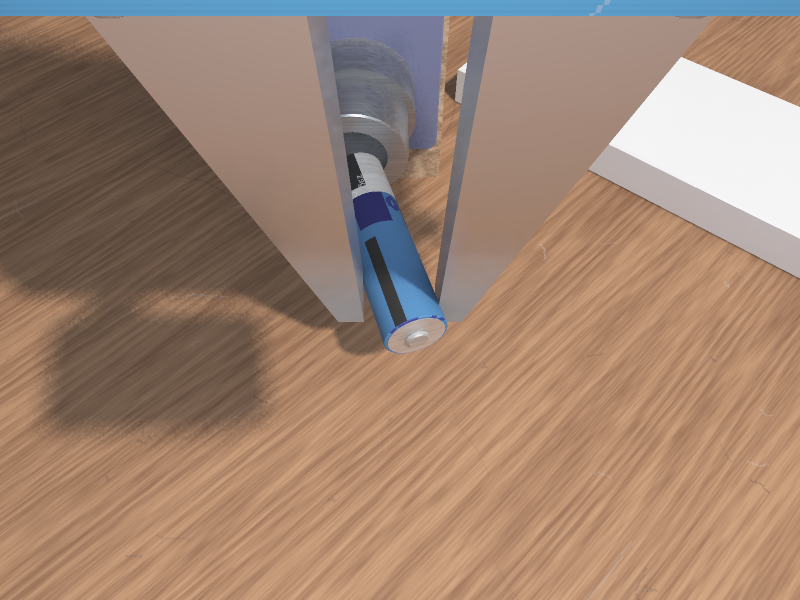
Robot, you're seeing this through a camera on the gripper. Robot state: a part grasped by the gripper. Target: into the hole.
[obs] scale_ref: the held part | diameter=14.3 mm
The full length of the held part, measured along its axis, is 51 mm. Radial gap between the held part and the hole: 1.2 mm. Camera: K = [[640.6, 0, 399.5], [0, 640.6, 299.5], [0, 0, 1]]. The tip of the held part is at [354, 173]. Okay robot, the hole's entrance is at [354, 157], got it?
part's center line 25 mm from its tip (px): [382, 247]
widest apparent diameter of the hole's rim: 66 px
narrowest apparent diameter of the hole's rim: 48 px
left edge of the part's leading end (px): [326, 177]
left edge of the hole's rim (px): [321, 155]
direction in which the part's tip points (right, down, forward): [-0.30, -0.80, 0.52]
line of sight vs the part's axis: 47°
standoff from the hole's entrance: 3 mm
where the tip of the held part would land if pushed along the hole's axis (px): [354, 165]
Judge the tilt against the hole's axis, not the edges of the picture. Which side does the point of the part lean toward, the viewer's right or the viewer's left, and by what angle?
The viewer's left, 18°
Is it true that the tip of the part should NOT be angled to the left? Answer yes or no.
yes
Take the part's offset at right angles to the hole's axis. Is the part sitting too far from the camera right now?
Yes
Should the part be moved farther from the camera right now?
No
